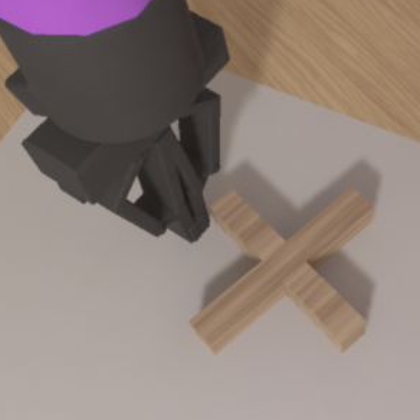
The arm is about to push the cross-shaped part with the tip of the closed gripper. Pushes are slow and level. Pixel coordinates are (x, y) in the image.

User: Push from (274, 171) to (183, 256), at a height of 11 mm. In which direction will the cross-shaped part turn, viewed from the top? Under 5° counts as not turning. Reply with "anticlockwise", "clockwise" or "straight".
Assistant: anticlockwise
